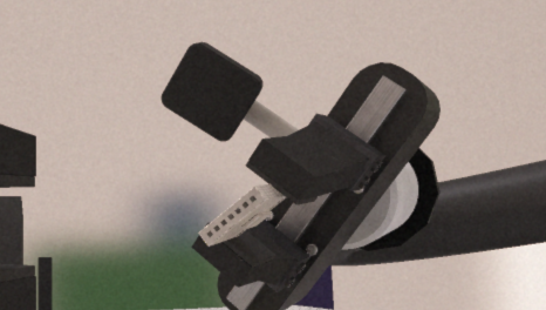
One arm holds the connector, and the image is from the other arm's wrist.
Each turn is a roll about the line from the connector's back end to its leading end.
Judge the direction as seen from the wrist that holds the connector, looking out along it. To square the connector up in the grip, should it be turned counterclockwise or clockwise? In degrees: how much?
clockwise, 15.5°
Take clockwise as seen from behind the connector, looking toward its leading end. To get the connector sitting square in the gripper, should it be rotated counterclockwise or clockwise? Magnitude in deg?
clockwise, 15.5°
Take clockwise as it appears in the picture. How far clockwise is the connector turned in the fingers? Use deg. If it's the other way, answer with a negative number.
+15.5
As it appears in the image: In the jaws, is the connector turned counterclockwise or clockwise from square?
clockwise
